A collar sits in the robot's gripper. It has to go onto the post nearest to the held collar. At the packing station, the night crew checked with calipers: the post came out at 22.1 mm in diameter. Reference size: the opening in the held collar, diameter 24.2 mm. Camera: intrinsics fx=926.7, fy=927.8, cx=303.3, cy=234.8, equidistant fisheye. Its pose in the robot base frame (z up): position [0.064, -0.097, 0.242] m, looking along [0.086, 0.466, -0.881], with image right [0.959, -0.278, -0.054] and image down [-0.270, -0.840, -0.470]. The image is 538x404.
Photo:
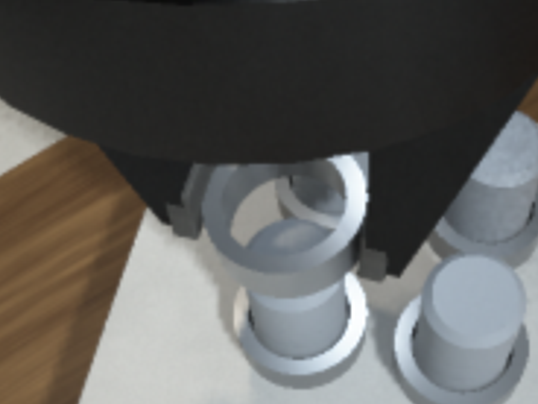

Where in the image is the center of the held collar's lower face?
(290, 227)

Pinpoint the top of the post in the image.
(292, 260)

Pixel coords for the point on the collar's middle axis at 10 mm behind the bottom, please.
(284, 201)

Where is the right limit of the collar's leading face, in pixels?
(368, 214)

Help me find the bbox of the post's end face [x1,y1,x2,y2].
[249, 222, 335, 299]

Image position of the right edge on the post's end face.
(334, 253)

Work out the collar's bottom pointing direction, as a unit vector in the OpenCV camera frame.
[0.12, 0.48, 0.87]

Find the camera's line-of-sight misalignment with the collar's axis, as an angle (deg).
30.2

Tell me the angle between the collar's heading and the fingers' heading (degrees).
5.9

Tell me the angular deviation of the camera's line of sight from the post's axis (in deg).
26.8

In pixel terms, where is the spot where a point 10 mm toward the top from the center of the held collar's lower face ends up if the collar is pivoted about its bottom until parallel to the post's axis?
(287, 202)

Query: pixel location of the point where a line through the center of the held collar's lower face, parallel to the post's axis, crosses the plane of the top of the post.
(294, 252)

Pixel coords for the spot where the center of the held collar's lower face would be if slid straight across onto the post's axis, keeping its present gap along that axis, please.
(288, 235)

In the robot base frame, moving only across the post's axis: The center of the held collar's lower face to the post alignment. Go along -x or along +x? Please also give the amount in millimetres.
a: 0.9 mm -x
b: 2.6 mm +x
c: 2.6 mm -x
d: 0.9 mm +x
a

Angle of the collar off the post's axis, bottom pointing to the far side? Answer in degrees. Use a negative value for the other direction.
-1.2

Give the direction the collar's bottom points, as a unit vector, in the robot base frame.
[0.06, -0.03, -1.00]

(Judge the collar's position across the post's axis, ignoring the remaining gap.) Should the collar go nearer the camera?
Yes

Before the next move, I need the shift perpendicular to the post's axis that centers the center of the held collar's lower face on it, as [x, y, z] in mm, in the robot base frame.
[-0.9, -1.5, 0.0]
